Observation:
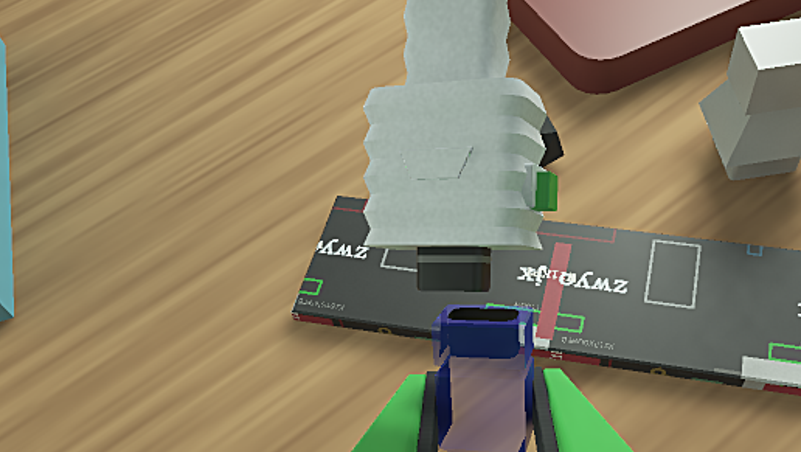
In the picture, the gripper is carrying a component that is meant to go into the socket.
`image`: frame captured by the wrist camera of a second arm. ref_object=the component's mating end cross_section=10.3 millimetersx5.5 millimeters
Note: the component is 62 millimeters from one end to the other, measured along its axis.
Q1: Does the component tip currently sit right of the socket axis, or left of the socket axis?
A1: left
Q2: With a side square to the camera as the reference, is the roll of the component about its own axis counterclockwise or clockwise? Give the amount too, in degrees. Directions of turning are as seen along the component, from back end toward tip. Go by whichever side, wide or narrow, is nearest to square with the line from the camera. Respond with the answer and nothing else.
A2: clockwise, 21 degrees
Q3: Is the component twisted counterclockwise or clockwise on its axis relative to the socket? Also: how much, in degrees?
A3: clockwise, 7 degrees
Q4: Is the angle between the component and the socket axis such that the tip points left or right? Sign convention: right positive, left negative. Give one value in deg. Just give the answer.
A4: -3
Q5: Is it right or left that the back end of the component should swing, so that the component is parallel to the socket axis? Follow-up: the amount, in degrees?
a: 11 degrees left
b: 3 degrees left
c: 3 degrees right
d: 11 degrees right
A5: b
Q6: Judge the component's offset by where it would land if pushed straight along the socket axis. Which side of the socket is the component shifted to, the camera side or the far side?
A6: The camera side, 9.3 mm.
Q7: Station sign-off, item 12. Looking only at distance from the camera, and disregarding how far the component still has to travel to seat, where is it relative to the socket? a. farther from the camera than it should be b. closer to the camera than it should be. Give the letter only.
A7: b
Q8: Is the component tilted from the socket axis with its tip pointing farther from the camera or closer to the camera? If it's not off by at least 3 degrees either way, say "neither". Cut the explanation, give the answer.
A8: closer
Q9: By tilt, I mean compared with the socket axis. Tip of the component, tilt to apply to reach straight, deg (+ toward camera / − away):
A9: -16°
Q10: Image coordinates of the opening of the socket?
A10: (483, 314)
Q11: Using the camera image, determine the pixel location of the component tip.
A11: (453, 291)
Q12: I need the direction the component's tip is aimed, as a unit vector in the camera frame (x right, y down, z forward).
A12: [-0.02, 0.99, 0.15]
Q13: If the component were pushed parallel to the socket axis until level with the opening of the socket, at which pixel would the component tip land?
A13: (455, 335)
